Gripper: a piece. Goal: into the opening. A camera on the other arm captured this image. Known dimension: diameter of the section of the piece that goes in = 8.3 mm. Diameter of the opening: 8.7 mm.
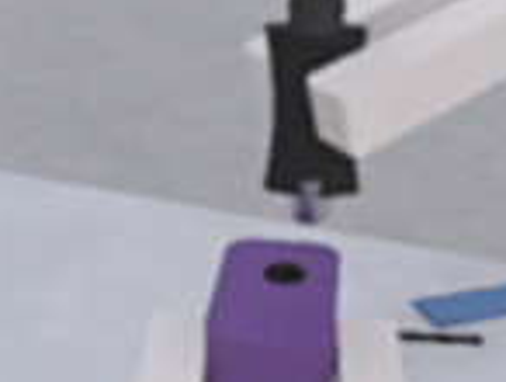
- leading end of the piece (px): (310, 217)
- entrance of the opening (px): (284, 273)
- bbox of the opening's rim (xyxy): [262, 262, 307, 285]
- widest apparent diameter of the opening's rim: 45 px
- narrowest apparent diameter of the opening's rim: 23 px
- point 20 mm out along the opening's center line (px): (288, 179)
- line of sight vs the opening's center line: 60°
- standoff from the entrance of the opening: 9.0 mm
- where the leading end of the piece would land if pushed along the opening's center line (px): (308, 257)
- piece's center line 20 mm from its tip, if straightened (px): (315, 121)
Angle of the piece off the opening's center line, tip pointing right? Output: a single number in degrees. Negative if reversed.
1
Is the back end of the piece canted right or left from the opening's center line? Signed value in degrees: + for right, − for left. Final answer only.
-1
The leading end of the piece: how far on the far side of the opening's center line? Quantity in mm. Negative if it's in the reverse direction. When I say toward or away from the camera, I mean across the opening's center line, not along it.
6.9
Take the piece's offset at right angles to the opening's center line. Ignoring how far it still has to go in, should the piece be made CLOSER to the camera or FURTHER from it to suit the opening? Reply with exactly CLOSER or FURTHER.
CLOSER
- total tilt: 2°
